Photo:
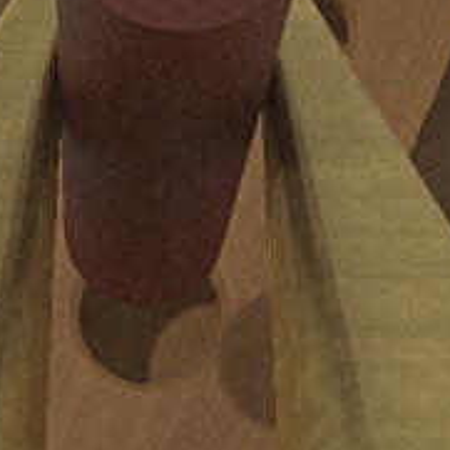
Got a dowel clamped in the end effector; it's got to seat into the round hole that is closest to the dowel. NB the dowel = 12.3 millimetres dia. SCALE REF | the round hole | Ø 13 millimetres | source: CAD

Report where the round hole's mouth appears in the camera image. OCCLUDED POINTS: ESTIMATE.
(149, 310)
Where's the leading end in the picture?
(144, 226)
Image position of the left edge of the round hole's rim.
(77, 310)
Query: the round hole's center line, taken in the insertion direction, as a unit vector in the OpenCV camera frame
[0.00, 0.42, 0.91]
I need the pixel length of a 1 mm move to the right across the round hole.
11.0
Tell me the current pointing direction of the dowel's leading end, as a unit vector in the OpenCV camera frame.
[-0.04, 0.38, 0.92]
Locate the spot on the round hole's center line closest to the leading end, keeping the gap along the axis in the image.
(147, 214)
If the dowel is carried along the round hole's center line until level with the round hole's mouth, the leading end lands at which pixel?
(147, 321)
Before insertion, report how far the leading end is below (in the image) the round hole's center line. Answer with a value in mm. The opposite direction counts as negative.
1
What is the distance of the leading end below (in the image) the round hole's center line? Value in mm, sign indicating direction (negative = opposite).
1
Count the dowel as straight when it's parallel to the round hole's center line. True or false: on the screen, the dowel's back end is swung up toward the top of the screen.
False
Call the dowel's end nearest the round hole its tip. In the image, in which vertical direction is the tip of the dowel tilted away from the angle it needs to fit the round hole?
Up
